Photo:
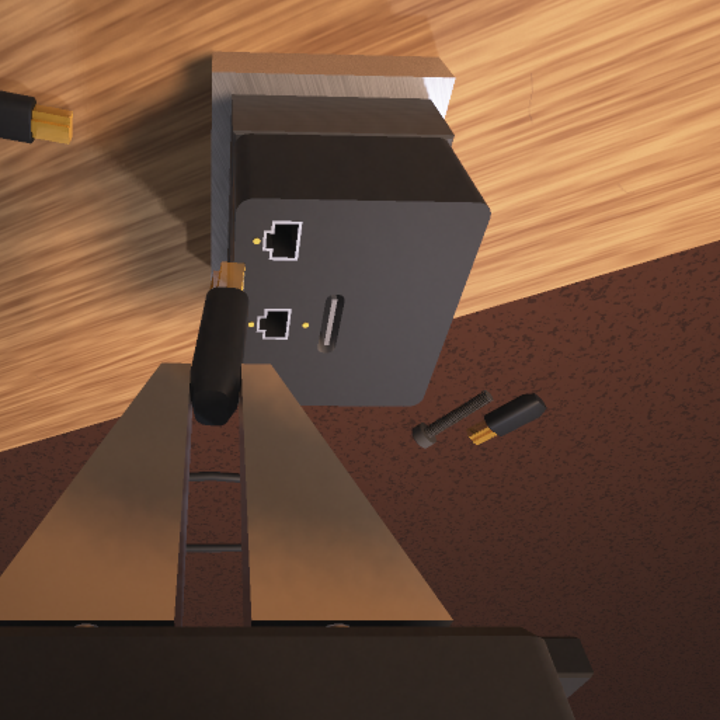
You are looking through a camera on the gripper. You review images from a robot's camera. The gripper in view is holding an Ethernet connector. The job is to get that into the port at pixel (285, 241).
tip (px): [232, 278]
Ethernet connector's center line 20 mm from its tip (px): [225, 324]
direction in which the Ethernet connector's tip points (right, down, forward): [0.10, -0.67, 0.73]
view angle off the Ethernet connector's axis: 38 degrees
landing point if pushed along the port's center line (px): [232, 253]
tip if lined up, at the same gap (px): [288, 265]

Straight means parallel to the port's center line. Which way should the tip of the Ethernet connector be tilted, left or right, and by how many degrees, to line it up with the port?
Left, 6 degrees

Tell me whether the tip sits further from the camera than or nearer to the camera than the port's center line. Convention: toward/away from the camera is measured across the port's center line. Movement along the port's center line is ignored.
further

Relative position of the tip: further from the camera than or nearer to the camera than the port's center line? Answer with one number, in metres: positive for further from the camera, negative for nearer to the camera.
+0.003

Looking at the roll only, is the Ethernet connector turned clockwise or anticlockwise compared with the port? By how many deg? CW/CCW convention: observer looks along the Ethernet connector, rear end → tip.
0 degrees

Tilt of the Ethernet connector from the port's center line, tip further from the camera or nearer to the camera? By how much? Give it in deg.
further, 1 degree

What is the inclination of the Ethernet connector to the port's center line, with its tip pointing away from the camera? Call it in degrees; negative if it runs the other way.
+1
